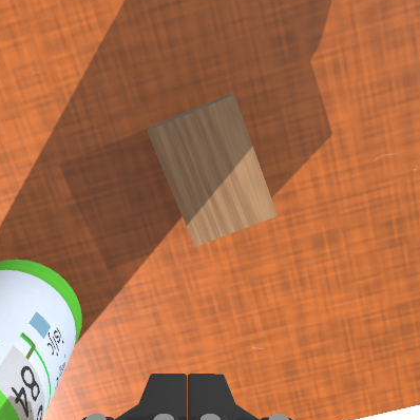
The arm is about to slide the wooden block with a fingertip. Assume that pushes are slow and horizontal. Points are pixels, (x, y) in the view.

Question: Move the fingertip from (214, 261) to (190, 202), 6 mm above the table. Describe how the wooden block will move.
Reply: It slides, and turns clockwise by about 25° (seen from above).
